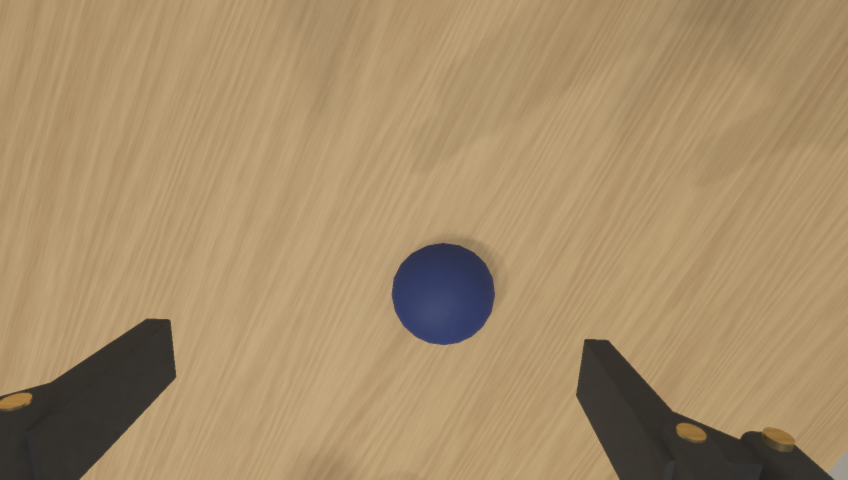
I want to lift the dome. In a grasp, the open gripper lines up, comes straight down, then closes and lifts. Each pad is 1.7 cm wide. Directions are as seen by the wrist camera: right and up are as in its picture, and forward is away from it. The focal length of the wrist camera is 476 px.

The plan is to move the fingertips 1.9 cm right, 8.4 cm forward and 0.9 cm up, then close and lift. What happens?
It's held firmly, and lifts cleanly.
